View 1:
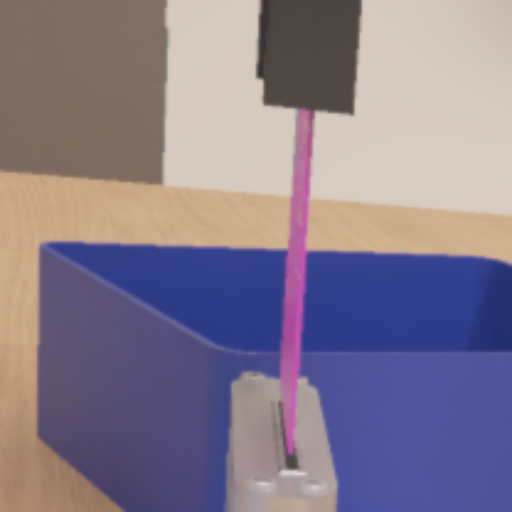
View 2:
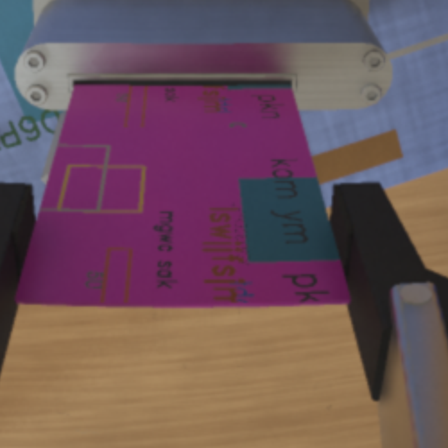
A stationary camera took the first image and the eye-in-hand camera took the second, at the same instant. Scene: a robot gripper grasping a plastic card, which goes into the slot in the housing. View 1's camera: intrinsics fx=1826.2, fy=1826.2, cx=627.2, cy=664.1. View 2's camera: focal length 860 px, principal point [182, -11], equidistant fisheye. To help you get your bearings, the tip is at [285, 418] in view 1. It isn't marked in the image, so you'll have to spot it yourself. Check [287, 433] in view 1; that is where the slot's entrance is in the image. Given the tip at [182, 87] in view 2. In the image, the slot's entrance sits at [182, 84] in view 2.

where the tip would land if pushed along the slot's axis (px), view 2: [182, 82]
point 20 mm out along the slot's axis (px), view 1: [294, 333]
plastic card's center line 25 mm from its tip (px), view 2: [182, 133]
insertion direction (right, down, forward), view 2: [0.00, -0.30, 0.95]
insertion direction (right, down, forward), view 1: [-0.12, 0.93, 0.34]
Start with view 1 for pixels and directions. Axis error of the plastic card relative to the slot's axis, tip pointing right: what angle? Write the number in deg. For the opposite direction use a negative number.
-0.1
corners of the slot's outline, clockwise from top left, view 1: [277, 400], [289, 401], [299, 470], [286, 469]
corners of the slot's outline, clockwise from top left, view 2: [72, 79], [292, 79], [291, 88], [73, 88]
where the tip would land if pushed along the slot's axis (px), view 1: [284, 433]
